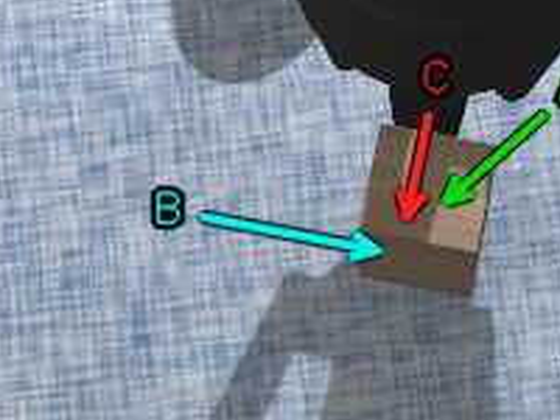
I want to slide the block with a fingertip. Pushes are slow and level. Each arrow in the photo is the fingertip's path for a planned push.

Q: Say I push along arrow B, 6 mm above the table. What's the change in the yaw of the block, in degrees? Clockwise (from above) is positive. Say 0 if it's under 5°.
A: -24
